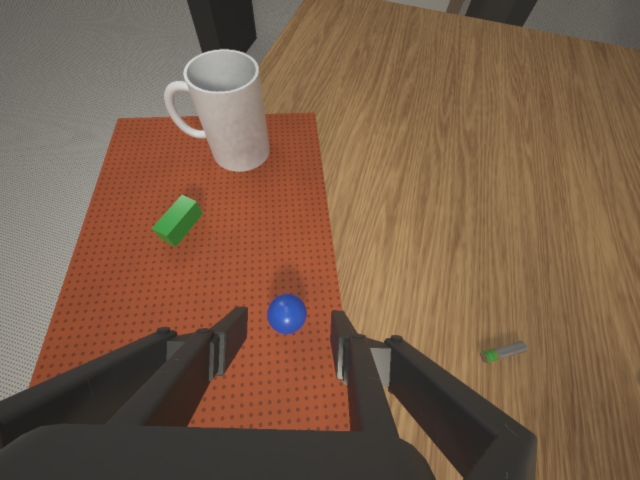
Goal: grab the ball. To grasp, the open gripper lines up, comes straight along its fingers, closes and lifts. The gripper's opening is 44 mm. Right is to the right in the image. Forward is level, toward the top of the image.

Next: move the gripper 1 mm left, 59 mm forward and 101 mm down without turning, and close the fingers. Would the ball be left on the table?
Yes

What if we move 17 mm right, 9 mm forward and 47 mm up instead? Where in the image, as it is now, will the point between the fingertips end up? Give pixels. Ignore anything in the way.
(327, 275)

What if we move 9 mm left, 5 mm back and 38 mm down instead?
(277, 345)

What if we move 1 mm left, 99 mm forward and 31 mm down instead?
(296, 205)

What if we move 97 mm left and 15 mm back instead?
(91, 353)
